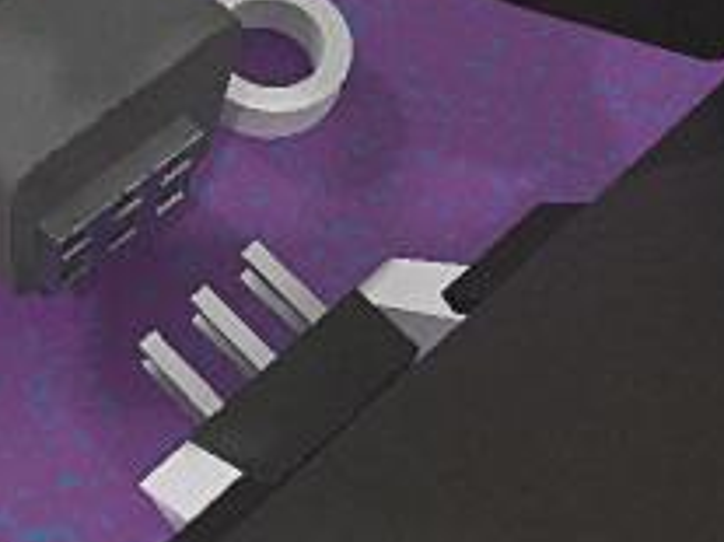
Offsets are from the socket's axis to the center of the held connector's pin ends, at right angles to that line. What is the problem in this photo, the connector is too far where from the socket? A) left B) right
A
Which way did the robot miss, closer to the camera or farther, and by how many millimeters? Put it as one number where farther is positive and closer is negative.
+3.4 mm
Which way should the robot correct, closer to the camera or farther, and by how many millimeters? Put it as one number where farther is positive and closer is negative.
-3.4 mm
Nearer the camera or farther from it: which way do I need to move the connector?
Nearer the camera.
